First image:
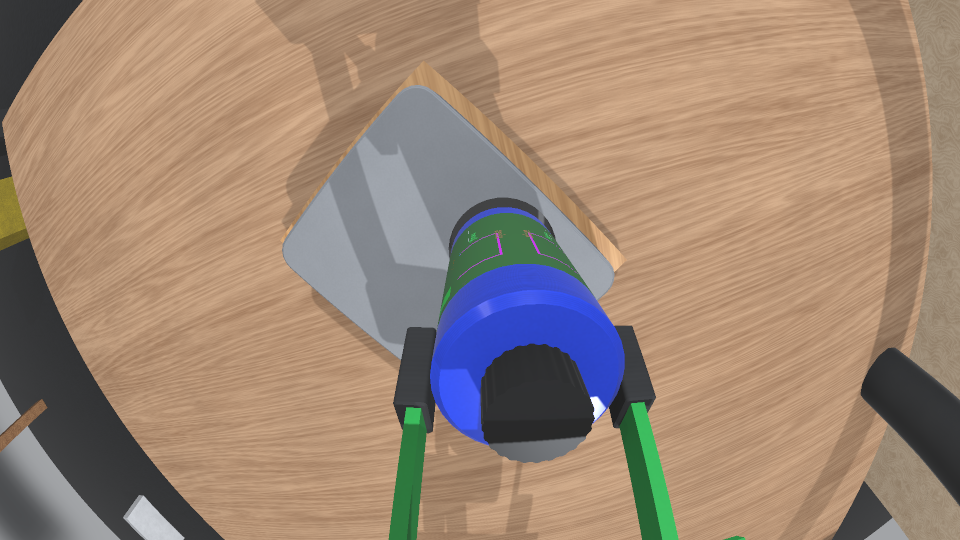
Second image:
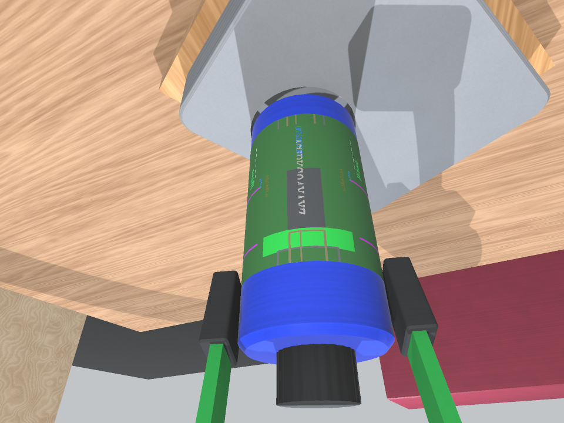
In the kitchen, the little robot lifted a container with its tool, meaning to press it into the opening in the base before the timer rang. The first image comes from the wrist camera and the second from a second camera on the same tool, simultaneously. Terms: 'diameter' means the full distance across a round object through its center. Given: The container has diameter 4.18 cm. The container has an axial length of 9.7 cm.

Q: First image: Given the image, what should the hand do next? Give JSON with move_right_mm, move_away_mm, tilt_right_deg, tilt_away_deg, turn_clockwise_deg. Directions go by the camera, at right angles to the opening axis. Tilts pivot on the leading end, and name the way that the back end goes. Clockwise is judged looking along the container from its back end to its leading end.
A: {"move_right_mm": 0.1, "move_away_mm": -1.7, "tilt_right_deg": -2, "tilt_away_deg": 0, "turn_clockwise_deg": 0}
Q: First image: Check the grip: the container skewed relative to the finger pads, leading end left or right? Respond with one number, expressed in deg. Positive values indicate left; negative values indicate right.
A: 2
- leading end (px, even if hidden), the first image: (503, 257)
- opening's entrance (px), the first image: (502, 251)
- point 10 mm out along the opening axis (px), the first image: (503, 259)
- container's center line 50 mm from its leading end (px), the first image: (515, 312)
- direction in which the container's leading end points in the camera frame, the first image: [-0.03, -0.33, 0.94]
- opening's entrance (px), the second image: (303, 132)
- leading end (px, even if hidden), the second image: (303, 134)
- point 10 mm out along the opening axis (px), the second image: (304, 149)
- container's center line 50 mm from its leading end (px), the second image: (309, 240)
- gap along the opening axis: 3.1 mm
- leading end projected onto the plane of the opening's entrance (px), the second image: (302, 129)
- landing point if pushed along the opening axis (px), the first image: (503, 255)
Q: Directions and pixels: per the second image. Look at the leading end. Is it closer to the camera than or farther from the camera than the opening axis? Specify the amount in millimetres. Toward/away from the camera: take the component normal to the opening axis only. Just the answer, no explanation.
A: closer, 1.7 mm
